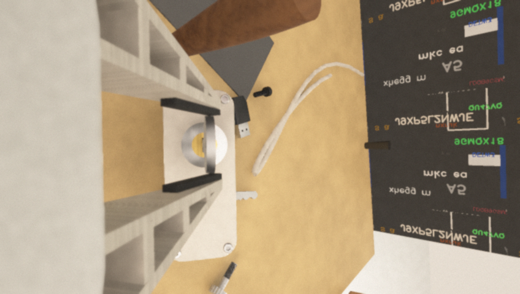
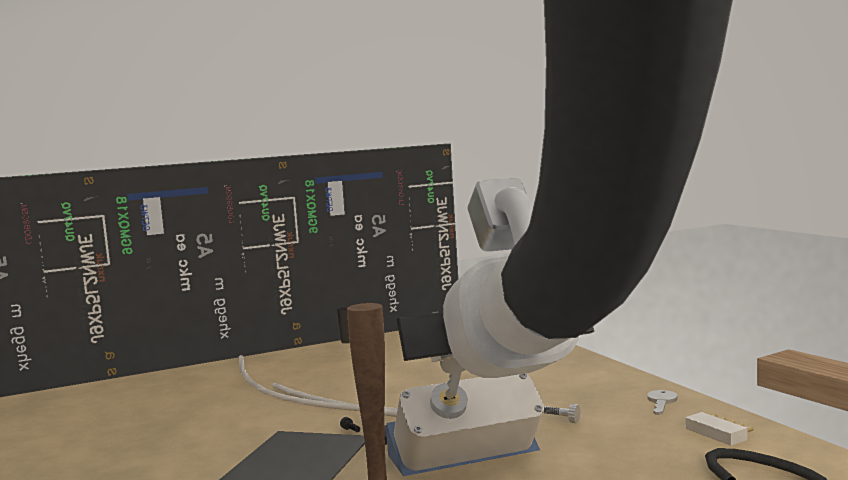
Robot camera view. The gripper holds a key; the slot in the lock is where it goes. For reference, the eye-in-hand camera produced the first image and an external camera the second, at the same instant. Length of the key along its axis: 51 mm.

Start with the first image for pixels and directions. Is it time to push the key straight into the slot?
Yes. It's lined up and straight, so push it straight in.
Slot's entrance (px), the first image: [204, 144]
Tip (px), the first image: [204, 144]
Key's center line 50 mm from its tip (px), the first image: [211, 144]
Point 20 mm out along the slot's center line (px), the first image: [206, 144]
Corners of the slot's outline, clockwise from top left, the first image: [202, 137], [206, 137], [207, 152], [202, 152]
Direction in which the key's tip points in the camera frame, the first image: [-0.24, 0.00, 0.97]
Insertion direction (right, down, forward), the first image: [-0.23, 0.00, 0.97]
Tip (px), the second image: [449, 397]
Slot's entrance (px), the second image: [449, 397]
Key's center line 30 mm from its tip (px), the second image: [455, 368]
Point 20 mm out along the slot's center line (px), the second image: [453, 378]
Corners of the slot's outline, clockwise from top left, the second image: [443, 396], [454, 395], [455, 398], [444, 400]
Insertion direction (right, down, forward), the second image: [-0.12, 0.74, 0.66]
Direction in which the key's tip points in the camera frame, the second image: [-0.12, 0.74, 0.66]
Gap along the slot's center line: 0.2 mm
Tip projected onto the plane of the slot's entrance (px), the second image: [449, 397]
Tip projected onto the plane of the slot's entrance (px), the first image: [204, 144]

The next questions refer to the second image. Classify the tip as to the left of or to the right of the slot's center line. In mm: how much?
0.0 mm
